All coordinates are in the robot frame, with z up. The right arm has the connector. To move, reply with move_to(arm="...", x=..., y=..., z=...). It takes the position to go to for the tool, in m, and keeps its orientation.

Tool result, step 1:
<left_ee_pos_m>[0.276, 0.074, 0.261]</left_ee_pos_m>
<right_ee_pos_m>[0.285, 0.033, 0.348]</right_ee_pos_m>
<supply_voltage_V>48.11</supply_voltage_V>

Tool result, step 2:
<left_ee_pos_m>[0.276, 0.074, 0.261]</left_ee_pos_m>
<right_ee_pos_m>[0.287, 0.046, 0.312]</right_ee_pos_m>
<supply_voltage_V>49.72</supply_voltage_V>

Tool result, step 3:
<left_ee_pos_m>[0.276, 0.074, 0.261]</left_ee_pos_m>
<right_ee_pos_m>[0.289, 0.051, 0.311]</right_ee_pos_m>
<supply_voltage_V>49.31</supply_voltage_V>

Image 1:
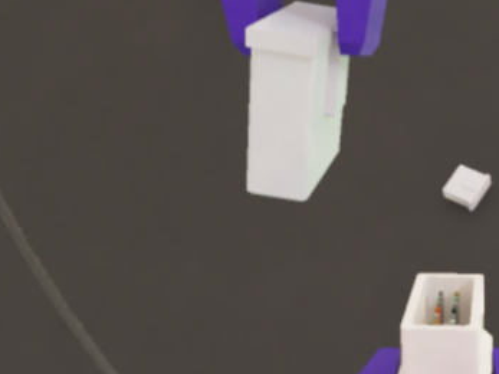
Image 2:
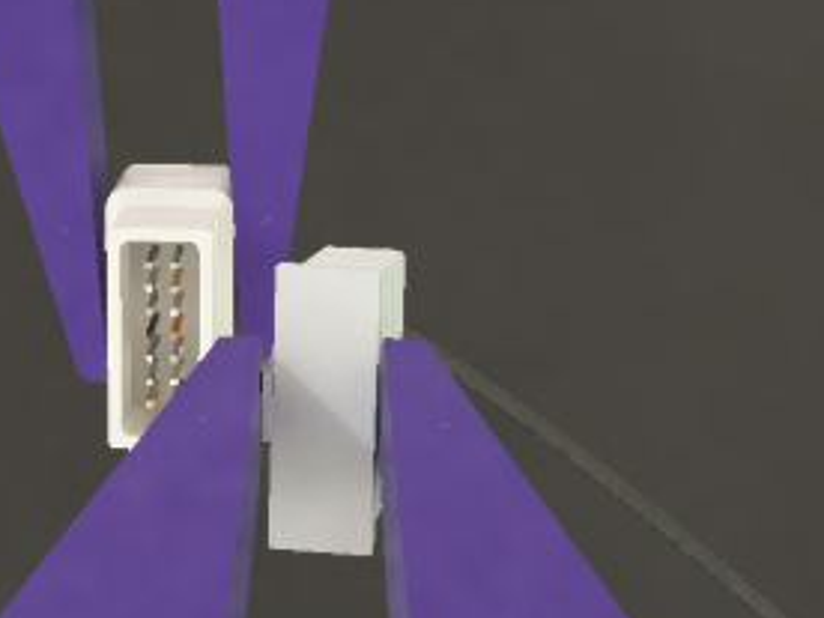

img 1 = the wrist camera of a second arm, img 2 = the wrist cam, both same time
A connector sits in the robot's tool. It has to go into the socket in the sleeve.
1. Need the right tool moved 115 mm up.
move_to(arm="right", x=0.289, y=0.051, z=0.426)
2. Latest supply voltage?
49.31 V
